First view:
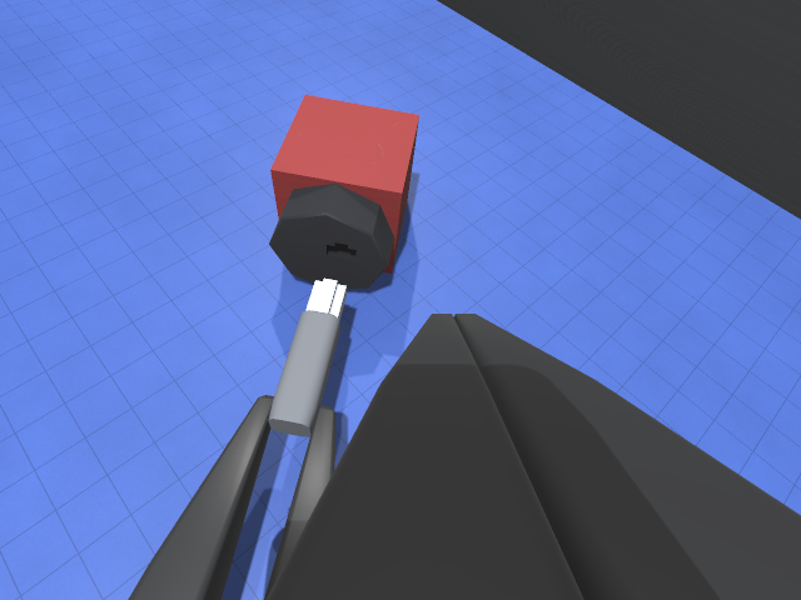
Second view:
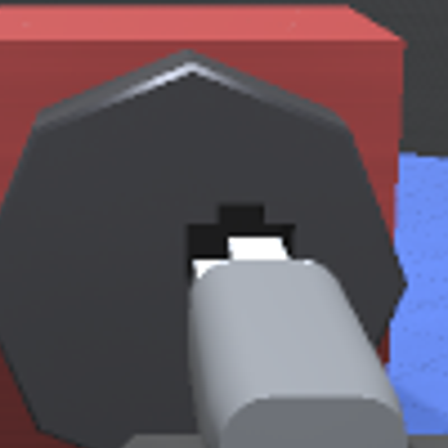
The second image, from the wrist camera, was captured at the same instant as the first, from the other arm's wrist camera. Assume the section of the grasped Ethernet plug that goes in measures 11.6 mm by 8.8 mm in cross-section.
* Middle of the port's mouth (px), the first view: (341, 253)
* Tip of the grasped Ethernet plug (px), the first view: (331, 287)
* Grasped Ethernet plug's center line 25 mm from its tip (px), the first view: (314, 345)
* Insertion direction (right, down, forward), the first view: [0.16, -0.81, 0.56]
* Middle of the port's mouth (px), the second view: (239, 253)
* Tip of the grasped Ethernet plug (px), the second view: (252, 291)
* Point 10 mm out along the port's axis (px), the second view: (246, 275)
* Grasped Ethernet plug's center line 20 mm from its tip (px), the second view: (269, 346)
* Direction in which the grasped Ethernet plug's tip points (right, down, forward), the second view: [0.00, -0.30, 0.95]
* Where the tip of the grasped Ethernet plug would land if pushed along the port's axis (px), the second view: (240, 253)
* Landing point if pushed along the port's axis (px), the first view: (341, 253)
